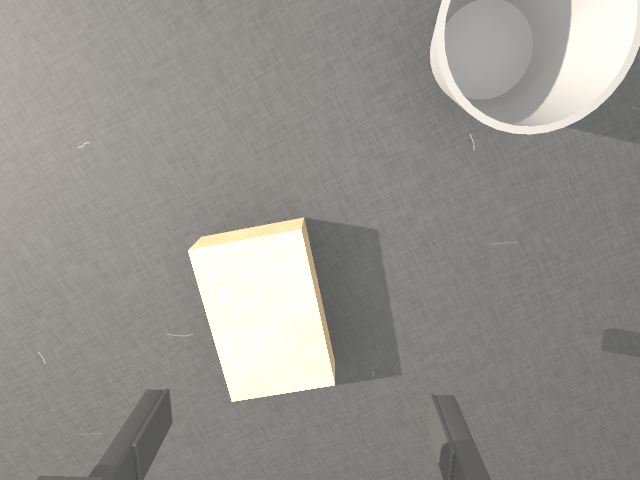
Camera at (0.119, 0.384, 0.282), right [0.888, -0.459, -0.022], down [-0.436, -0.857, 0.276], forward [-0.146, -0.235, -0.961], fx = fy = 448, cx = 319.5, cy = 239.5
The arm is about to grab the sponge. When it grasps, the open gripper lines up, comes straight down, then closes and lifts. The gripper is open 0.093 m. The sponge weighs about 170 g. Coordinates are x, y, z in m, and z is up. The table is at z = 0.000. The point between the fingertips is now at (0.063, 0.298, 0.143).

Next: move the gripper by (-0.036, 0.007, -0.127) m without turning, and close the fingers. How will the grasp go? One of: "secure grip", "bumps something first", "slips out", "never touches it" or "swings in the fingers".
secure grip
